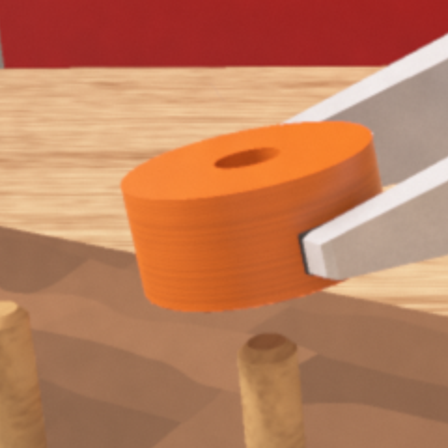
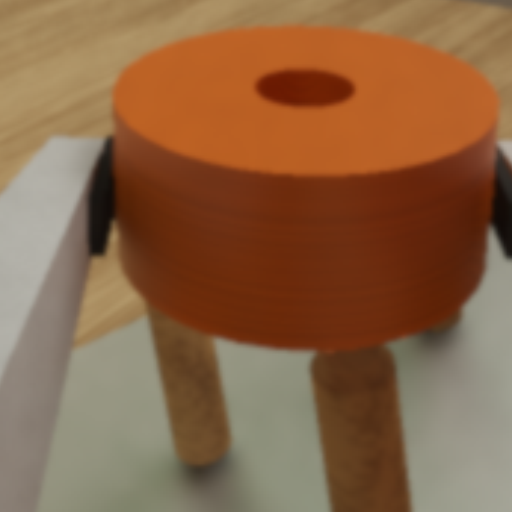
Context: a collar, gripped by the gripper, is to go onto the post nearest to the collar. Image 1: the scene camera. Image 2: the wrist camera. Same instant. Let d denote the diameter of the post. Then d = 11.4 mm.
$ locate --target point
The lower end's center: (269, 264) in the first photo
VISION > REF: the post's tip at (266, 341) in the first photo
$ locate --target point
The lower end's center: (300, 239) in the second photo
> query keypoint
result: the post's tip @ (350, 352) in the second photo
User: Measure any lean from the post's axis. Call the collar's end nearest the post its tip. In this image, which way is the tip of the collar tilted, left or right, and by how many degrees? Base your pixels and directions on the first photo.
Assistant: Right, 6 degrees

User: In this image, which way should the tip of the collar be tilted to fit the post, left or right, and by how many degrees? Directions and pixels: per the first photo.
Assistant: Left, 6 degrees

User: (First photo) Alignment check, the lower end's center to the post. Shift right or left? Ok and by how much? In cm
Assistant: 0.2 cm left

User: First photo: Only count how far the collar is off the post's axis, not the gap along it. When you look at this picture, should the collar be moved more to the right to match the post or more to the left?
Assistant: left

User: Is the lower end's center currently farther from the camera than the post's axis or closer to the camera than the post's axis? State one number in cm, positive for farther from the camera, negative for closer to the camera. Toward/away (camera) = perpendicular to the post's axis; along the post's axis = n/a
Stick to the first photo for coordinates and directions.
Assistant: -0.4

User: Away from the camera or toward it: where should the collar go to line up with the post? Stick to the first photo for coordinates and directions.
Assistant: Away from it

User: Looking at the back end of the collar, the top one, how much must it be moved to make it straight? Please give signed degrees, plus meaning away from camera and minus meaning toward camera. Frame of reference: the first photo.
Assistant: -6°

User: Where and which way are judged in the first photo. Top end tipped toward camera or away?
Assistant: away
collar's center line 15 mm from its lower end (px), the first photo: (253, 188)
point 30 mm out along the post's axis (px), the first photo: (253, 196)
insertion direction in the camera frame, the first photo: [0.03, 0.95, 0.32]
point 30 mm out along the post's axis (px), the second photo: (324, 151)
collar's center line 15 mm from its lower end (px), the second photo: (303, 131)
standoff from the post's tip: 1.8 cm
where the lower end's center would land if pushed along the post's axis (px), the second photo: (317, 354)
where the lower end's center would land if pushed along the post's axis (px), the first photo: (277, 349)
